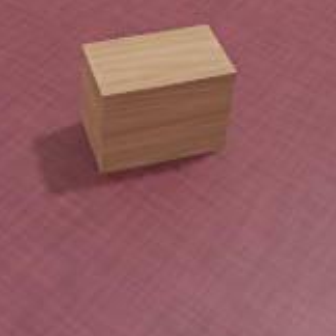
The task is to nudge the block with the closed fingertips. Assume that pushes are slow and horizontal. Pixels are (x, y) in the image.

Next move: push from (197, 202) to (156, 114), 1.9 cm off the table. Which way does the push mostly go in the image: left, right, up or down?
up

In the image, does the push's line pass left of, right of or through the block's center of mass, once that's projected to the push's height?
Through it

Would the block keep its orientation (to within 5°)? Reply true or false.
true
